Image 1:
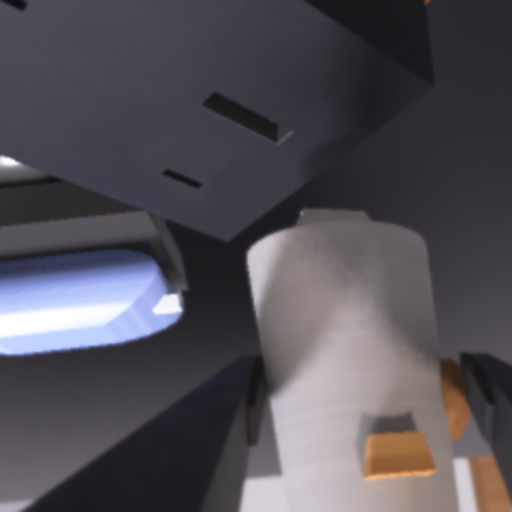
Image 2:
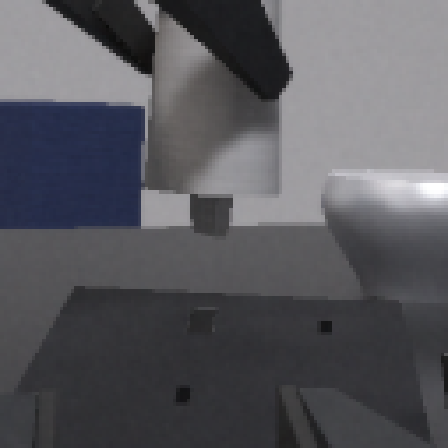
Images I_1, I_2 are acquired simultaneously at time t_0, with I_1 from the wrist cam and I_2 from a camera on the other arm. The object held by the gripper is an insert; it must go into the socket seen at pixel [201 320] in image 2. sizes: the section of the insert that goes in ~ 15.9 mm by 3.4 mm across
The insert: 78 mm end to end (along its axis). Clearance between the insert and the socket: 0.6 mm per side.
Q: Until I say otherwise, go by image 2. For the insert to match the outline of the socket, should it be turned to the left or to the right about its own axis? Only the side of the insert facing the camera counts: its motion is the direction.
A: left

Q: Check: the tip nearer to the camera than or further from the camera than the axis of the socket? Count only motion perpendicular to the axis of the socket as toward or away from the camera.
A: further

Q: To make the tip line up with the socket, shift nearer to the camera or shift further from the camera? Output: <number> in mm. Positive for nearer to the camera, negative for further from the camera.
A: 20.1

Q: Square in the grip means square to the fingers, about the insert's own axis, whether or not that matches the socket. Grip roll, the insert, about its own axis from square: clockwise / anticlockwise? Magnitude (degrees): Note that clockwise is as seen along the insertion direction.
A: 18° clockwise

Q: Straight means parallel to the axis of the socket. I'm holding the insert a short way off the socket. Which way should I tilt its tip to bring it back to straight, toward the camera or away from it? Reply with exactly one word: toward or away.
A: away

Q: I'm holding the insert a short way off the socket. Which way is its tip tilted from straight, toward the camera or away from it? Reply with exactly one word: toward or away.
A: toward
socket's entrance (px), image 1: (247, 119)
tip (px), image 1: (332, 213)
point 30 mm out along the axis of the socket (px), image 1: (242, 260)
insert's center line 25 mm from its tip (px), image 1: (349, 334)
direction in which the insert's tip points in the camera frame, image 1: [-0.13, -0.93, 0.36]
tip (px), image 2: (209, 234)
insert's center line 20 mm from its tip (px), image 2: (213, 135)
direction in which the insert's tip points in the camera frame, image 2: [-0.03, 0.99, 0.13]
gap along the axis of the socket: 12.4 mm
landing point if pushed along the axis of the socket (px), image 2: (207, 293)
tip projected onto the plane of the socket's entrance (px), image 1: (330, 161)
